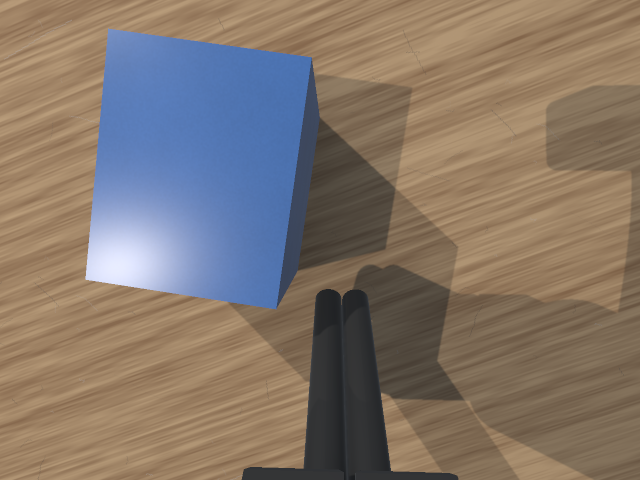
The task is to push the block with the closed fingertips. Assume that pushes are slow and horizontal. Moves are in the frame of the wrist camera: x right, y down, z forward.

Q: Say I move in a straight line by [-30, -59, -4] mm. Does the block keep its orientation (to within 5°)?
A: No.

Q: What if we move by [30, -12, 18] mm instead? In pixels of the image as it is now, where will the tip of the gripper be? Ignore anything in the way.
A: [408, 275]

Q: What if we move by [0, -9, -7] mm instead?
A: [342, 288]
